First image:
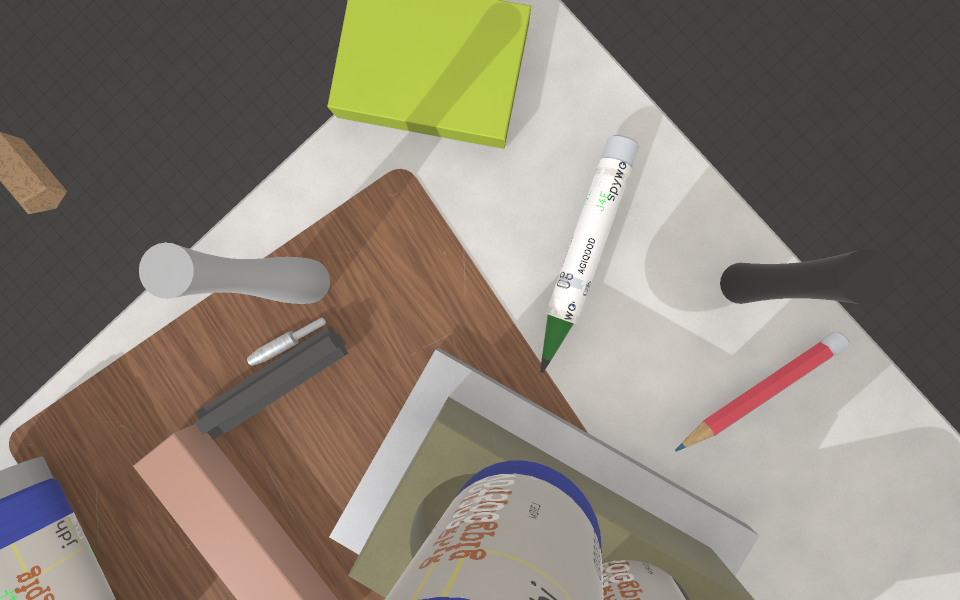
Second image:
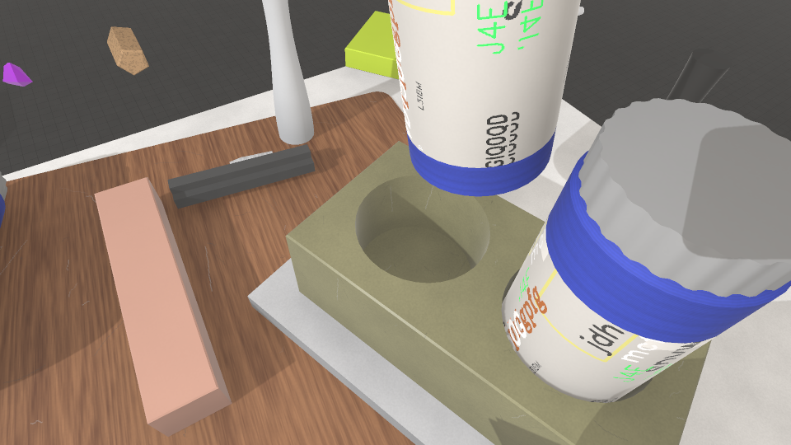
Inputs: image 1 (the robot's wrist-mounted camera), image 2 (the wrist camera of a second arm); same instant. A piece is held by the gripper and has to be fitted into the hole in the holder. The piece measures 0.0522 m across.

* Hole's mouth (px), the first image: x=477, y=541
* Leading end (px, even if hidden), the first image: x=523, y=534
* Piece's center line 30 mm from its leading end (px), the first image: x=509, y=582
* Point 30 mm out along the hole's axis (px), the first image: x=474, y=585
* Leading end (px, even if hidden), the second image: x=478, y=149
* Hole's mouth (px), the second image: x=422, y=223
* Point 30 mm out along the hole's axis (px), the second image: x=431, y=172
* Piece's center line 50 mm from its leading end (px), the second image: x=481, y=18
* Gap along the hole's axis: 28.4 mm
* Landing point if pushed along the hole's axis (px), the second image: x=465, y=198
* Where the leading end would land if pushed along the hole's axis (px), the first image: x=519, y=500
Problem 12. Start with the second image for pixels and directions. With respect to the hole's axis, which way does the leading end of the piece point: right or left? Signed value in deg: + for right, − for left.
11
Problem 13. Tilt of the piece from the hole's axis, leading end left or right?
Right
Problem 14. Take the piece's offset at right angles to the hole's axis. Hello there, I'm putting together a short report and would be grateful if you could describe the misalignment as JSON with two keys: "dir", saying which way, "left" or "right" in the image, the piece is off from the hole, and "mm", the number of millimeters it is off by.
{"dir": "right", "mm": 15.0}
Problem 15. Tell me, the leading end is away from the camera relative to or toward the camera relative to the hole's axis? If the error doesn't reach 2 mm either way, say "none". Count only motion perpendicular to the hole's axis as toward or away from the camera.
Away
